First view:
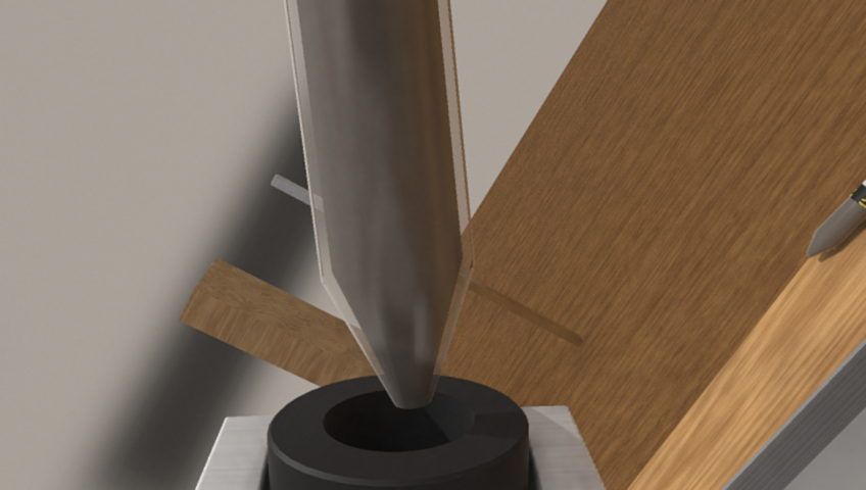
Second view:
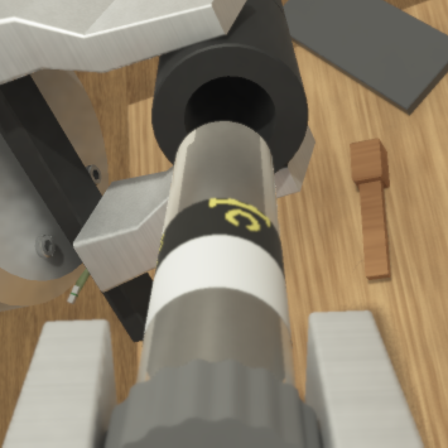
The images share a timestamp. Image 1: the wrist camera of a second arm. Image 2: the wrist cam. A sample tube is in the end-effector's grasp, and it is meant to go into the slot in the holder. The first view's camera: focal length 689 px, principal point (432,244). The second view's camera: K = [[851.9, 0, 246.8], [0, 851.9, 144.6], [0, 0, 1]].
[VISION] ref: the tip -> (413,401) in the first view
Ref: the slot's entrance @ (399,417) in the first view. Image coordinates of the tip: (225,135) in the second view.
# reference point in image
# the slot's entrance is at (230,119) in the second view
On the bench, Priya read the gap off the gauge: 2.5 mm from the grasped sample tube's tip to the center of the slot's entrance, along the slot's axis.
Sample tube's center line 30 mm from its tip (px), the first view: (380,116)
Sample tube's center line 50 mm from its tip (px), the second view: (219,281)
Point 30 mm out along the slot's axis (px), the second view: (234,204)
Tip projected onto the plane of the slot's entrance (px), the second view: (224,129)
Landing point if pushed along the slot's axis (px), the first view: (413,423)
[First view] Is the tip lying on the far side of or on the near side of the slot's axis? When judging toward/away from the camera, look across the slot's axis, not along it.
Near side
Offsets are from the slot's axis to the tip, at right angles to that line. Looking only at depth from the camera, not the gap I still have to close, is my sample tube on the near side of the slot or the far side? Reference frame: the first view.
It's on the near side.
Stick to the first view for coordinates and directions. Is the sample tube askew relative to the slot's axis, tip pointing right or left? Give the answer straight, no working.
Right
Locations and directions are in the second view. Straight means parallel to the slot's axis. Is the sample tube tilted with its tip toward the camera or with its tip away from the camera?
It's tilted 5° with its tip away from the camera.
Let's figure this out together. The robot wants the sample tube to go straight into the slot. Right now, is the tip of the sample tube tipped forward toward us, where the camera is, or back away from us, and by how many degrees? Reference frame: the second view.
Back away from us, 5 degrees.
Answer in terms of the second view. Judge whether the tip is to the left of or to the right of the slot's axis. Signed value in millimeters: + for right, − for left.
-1.1
